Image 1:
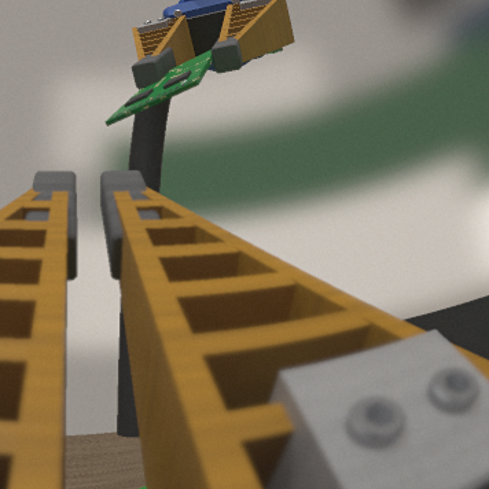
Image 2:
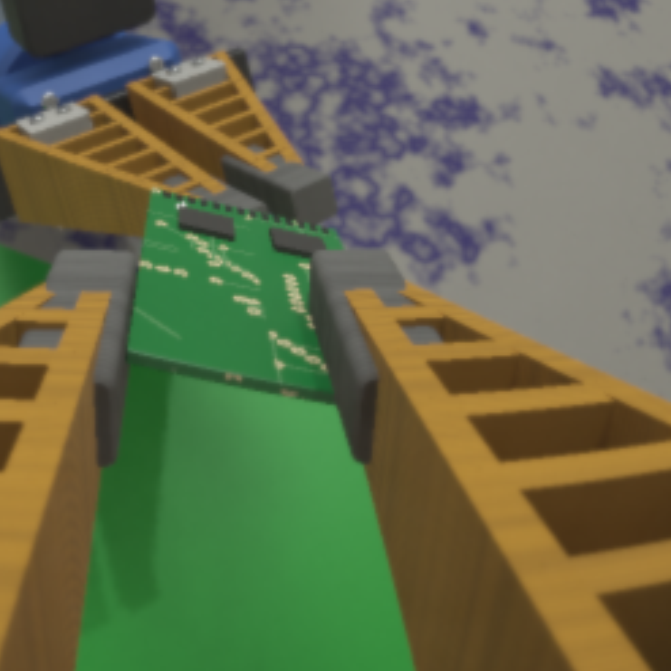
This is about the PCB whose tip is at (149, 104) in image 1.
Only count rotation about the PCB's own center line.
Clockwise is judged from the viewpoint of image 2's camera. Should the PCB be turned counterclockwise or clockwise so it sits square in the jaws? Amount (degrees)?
14° counterclockwise

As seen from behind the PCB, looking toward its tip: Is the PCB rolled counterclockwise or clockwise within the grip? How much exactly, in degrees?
14° clockwise
